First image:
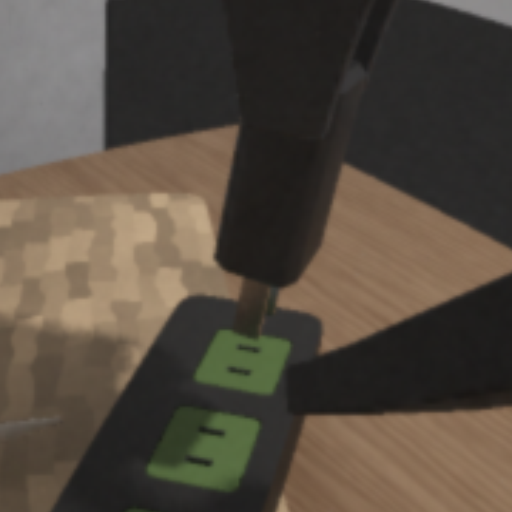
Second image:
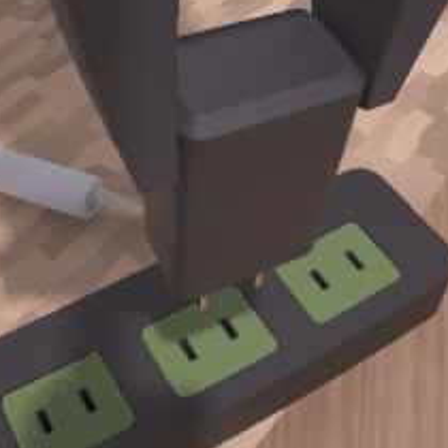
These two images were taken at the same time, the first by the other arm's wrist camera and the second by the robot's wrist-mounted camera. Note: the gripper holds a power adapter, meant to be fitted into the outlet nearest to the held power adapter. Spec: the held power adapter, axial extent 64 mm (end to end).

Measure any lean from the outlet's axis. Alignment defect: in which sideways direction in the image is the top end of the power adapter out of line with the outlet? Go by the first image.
Right
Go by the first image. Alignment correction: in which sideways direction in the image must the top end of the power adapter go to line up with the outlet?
Left
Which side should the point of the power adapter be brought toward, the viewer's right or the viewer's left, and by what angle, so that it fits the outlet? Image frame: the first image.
The viewer's right, 7°
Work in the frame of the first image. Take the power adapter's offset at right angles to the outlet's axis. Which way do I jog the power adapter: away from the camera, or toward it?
away
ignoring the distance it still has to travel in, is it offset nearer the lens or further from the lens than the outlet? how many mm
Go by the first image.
nearer the lens, 2.6 mm
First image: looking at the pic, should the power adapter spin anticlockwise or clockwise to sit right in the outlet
anticlockwise
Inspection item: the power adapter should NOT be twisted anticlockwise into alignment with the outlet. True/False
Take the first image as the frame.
False
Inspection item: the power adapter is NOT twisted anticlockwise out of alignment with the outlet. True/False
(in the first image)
True
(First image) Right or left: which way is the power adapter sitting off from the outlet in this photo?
right
